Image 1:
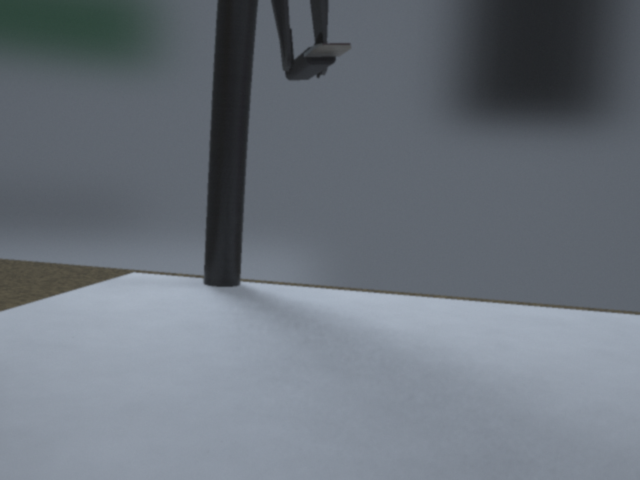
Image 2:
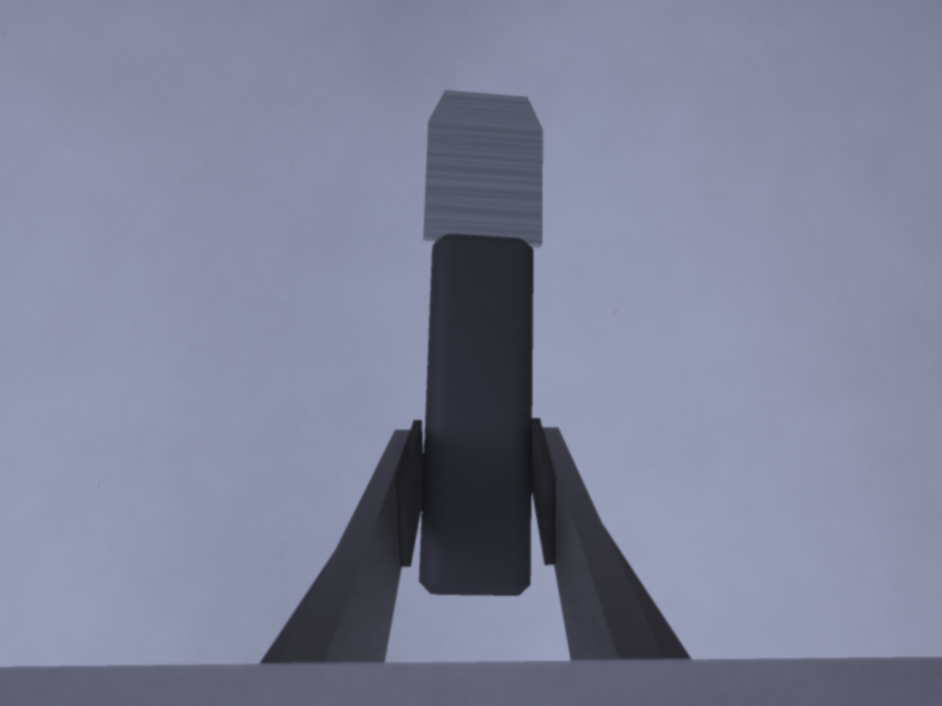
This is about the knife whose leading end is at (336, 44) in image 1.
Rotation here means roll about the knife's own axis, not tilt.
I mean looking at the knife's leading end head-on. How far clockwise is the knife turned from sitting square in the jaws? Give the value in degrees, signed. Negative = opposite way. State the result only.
-7.1
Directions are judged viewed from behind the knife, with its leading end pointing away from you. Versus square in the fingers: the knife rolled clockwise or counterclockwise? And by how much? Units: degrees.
clockwise, 7.1 deg
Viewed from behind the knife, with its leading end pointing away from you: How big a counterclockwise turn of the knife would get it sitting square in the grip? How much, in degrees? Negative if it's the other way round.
7.1
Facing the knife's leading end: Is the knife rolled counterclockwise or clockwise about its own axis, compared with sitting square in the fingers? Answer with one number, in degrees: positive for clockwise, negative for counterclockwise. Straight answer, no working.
-7.1
